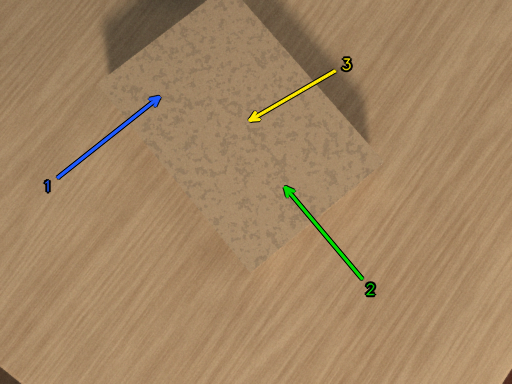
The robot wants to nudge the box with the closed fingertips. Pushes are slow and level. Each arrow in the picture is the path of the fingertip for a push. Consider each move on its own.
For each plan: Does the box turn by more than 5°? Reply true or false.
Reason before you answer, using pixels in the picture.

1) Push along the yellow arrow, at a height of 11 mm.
Center of mass: [239, 130]
Path: [334, 71] to [250, 120]
Looking along the push, its line passes 2 mm right of the center of mass.
That leaves almost no lever to turn it.
Answer: false

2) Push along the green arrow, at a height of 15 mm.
Center of mass: [239, 130]
Path: [361, 278] to [285, 187]
Looking along the push, its line passes 1 mm left of the center of mass.
That leaves almost no lever to turn it.
Answer: false
